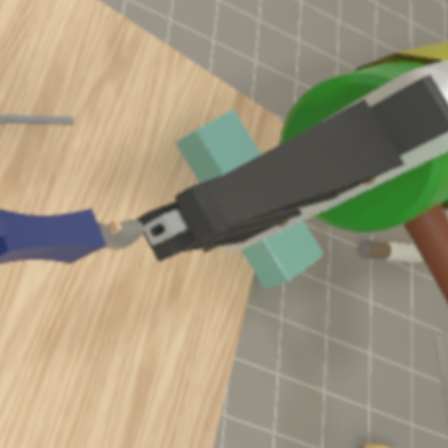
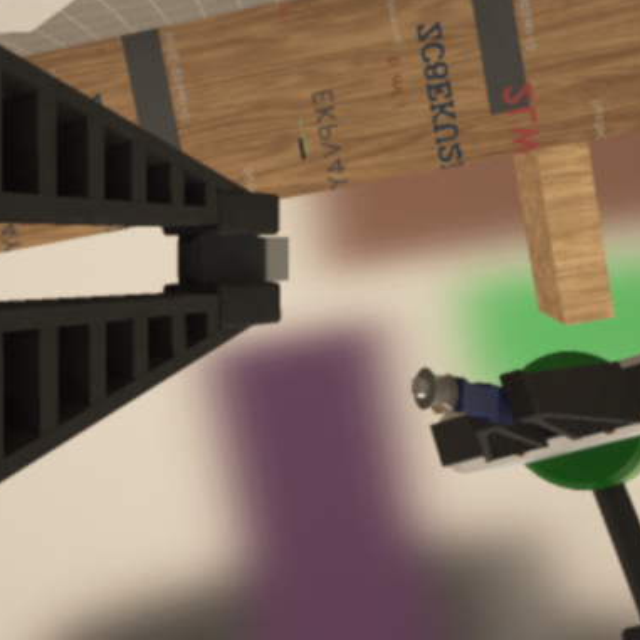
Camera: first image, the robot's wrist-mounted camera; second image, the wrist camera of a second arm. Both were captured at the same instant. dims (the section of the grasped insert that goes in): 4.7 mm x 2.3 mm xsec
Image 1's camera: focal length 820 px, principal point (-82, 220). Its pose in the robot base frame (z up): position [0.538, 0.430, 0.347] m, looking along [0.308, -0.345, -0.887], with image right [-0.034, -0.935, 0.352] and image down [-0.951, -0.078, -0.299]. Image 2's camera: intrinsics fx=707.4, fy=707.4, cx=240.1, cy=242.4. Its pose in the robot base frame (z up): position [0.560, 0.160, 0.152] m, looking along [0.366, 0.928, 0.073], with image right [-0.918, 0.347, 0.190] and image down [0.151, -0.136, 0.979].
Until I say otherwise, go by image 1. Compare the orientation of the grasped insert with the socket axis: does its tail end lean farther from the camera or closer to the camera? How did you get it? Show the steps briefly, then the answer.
If it were straight, the grasped insert would be seen about 39° from end-on
It's seen about 28° from end-on
Its tail end leans 39 - 28 = 11° closer to the camera, so its tip points farther from the camera
So: Closer

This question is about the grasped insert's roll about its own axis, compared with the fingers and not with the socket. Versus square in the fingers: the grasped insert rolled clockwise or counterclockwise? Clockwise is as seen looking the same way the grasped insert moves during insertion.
Counterclockwise

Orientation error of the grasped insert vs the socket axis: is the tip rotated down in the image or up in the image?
Down

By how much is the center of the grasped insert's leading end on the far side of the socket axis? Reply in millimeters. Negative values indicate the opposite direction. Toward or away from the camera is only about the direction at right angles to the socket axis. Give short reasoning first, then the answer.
Image 1: tip at (134, 234), socket at (157, 230)
Image 2: tip at (416, 386), socket at (277, 259)
Let g be the gap along the axis, d the offset away from image 1's camera, and s the offset downward in image 1
s ≈ -1.0 mm
In image 1 it looks 4.7 mm out along the axis: 0.61 g + 0.79 d = 4.7
In image 2 it looks 30.0 mm across the axis (down is positive): -0.99 d - 0.13 s = 30.0
Solving: g = 46.8 mm, d = -30.2 mm
So: -30.2
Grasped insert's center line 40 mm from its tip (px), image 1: (25, 238)
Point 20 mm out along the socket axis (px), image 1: (112, 247)
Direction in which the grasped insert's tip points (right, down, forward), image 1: [0.68, 0.00, 0.73]
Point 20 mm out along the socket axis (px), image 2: (338, 259)
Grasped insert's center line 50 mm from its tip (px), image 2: (481, 401)
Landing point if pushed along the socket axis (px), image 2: (288, 418)
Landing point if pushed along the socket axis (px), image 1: (248, 191)

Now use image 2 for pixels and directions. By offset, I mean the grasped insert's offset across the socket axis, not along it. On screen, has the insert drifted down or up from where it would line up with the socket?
Down

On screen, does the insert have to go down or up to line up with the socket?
Up

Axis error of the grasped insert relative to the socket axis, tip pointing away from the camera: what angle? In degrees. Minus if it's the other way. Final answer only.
-10

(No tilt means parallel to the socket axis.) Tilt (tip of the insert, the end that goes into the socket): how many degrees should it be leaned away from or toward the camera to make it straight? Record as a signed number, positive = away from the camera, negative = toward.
10°
